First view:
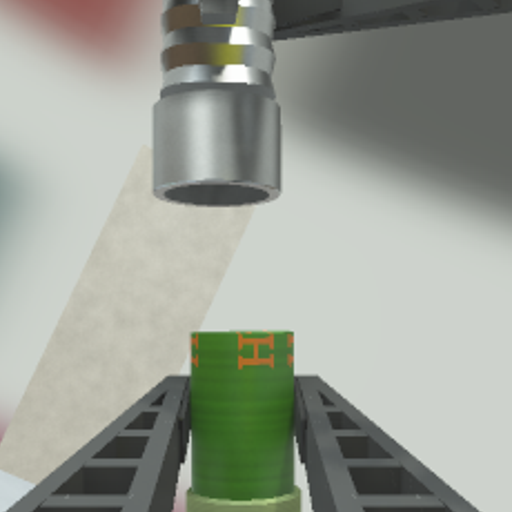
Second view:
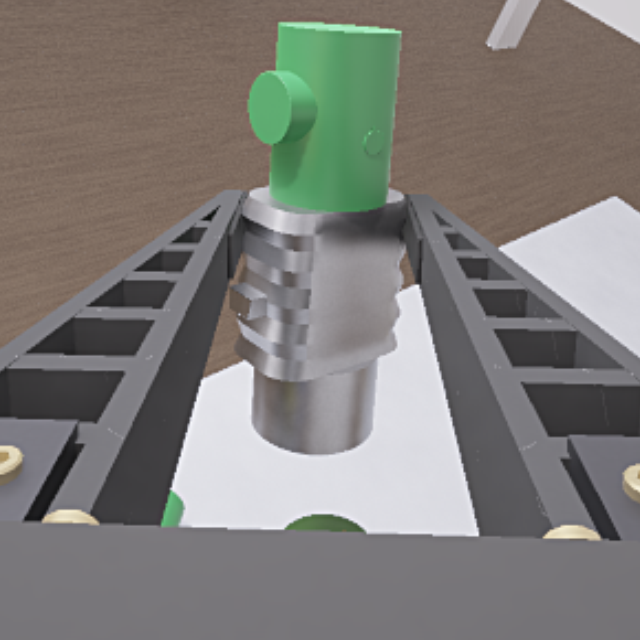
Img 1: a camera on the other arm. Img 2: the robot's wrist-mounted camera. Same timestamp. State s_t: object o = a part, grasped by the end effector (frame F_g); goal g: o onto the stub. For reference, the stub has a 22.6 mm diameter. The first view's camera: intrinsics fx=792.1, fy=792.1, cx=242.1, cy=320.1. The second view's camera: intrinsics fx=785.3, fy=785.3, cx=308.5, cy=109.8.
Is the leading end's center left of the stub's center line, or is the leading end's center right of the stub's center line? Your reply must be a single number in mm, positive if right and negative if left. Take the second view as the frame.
-3.5
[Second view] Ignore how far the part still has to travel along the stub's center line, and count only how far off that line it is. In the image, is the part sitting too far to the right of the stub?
No
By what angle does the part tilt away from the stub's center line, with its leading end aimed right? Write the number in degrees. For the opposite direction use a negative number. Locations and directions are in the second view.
-2.9
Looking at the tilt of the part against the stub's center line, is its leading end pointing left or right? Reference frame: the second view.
left
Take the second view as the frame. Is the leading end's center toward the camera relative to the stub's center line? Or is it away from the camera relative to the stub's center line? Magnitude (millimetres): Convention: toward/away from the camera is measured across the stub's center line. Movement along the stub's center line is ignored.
away, 3.7 mm
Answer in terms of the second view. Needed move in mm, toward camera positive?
3.7 mm
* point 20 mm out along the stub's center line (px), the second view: (326, 468)
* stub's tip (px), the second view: (324, 547)
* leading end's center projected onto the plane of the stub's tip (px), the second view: (309, 535)
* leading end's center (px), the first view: (216, 195)
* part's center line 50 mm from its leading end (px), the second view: (327, 208)
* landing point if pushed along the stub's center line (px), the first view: (218, 332)
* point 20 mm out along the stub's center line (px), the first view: (240, 239)
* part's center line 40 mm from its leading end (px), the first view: (217, 14)
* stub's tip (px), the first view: (241, 331)
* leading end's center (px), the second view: (311, 420)
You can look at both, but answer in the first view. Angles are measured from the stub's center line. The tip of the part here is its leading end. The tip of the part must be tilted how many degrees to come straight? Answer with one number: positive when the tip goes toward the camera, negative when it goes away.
-3.1°
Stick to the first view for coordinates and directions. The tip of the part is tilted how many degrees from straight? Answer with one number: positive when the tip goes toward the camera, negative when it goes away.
+3.1°
